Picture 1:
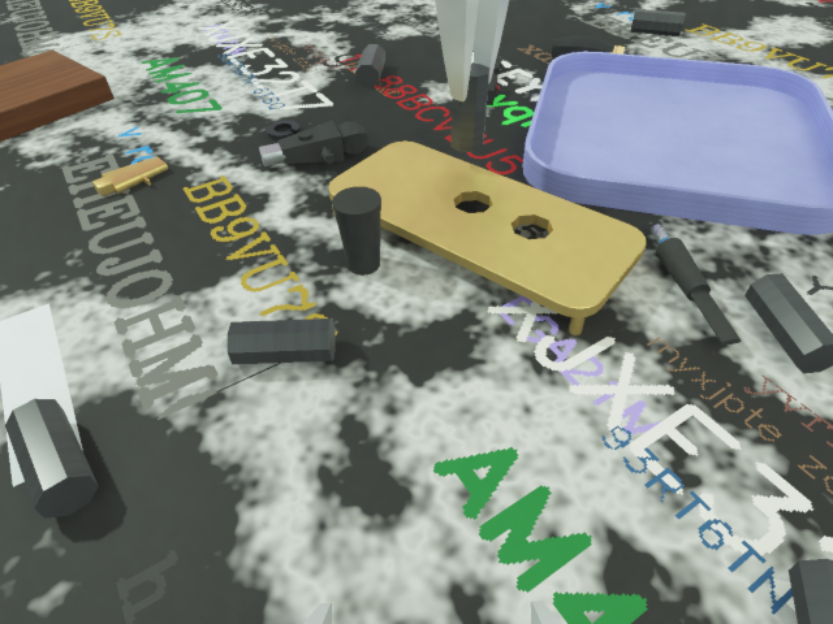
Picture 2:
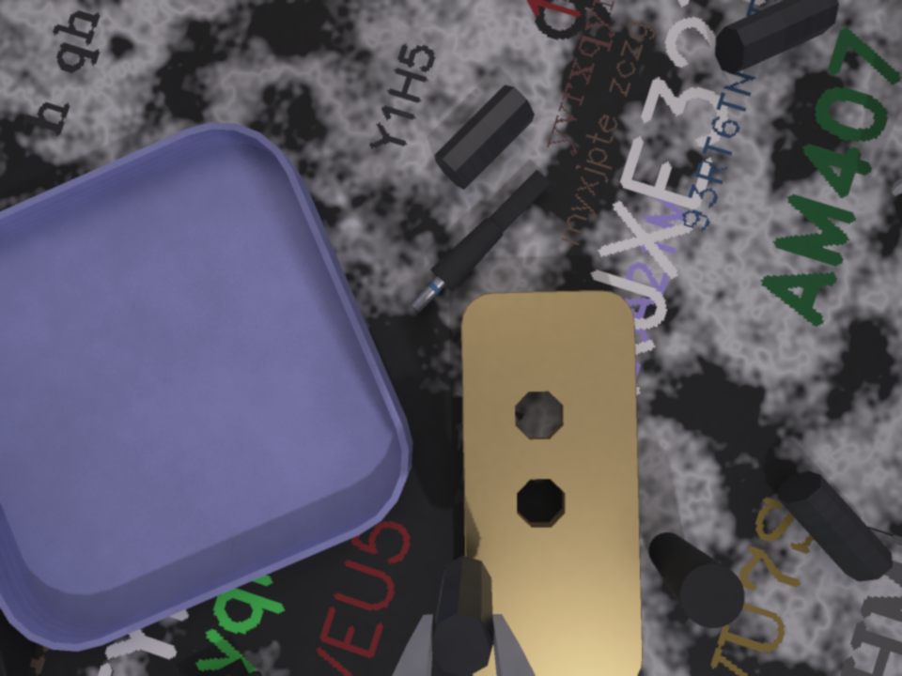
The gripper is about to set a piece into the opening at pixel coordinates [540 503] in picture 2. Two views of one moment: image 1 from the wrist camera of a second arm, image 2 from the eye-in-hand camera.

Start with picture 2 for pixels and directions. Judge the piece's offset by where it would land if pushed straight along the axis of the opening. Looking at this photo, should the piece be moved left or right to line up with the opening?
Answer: It should be moved right.
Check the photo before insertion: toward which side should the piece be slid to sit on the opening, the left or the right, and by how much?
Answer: The right, 30.4 mm
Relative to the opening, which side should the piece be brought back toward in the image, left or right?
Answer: Right
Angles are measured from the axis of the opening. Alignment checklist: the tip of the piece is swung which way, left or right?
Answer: right
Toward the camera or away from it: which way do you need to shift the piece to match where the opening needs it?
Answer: Toward
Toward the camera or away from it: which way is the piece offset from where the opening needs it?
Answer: Away
